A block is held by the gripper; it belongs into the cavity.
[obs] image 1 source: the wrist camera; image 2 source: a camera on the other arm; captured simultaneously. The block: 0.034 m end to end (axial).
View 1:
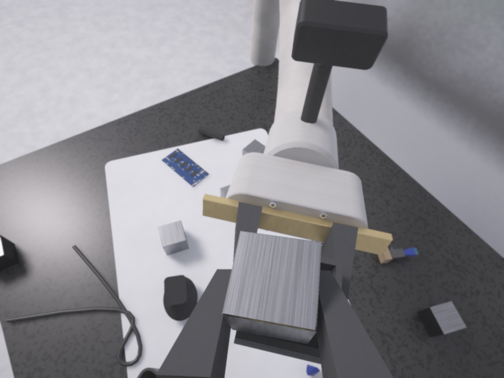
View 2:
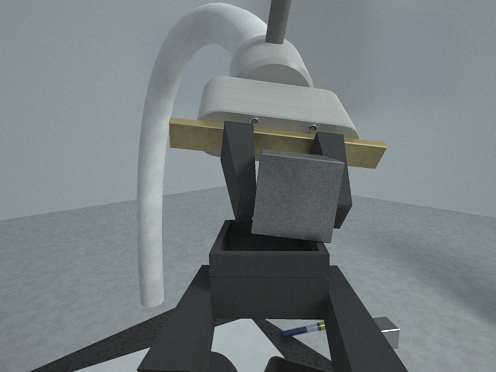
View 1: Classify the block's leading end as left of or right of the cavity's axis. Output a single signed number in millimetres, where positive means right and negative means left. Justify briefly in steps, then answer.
Leading end at (274, 298), cavity at (293, 296)
Gap along the axis ≈ 2.4 mm
Pushed straight in, it lands at (273, 299)
Its miss has a component of 19.7 px left
Scale that way ≈ 2.06 px/mm
Offset = 19.7 / 2.06 = 9.6 mm
=> -9.6
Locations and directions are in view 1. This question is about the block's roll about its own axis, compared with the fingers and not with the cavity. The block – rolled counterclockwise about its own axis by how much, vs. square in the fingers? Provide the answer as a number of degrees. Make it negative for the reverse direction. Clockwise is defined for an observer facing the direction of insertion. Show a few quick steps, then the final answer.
Across its leading end, its midline runs from (240, 292) to (308, 304)
Square in the fingers, that would run from (240, 297) to (308, 299)
So it's rolled about 8° clockwise
=> -8
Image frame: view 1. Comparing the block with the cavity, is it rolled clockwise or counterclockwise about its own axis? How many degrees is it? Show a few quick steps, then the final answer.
Across its leading end, its midline runs from (240, 292) to (308, 304)
Matched to the cavity, that would run from (241, 291) to (308, 305)
So it's rolled about 1° counterclockwise
=> 1° counterclockwise
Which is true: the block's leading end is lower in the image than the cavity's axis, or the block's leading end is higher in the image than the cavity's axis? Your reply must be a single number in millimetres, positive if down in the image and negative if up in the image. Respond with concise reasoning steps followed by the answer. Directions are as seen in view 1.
Leading end at (274, 298), cavity at (293, 296)
Gap along the axis ≈ 2.4 mm
Pushed straight in, it lands at (273, 299)
Its miss has a component of 3.6 px down in the image
Scale that way ≈ 2.16 px/mm
Offset = 3.6 / 2.16 = 1.7 mm
=> 1.7
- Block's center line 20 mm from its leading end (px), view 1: (274, 286)
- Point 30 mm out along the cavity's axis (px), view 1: (307, 279)
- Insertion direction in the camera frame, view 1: [-0.07, 0.53, 0.84]
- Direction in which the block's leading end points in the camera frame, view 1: [0.06, 0.55, 0.83]
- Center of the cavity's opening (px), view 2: (268, 233)
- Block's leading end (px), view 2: (287, 226)
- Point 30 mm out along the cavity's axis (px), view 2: (267, 169)
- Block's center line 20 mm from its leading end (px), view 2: (293, 185)
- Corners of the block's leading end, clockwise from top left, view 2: (253, 213), (314, 220), (329, 243), (252, 234)
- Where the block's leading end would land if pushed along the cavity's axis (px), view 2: (287, 231)
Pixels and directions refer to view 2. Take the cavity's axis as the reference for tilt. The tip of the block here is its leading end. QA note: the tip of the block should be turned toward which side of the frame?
Right
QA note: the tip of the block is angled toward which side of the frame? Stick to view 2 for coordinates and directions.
Left
